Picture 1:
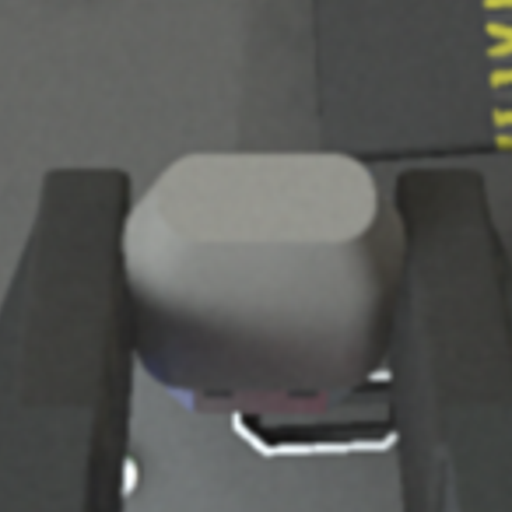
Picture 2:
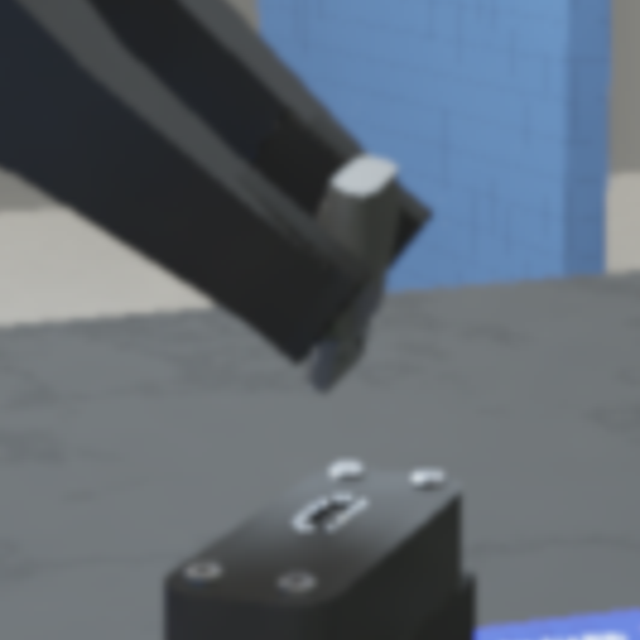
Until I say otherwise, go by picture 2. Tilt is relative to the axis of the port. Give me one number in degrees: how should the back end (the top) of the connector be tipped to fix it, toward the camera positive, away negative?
-16°
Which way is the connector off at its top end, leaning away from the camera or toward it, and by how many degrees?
Toward the camera, 16°
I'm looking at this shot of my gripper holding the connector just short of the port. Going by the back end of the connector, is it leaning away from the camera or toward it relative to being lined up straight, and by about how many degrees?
Toward the camera, 16°
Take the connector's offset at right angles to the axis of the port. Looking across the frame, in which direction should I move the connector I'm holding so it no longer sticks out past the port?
To the left.
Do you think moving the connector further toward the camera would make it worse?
No
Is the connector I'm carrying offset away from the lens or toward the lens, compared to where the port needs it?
It's offset away from the lens.
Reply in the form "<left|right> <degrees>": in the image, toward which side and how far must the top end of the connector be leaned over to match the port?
left 9
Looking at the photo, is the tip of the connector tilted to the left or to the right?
To the left.
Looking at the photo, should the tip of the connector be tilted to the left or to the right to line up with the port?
To the right.
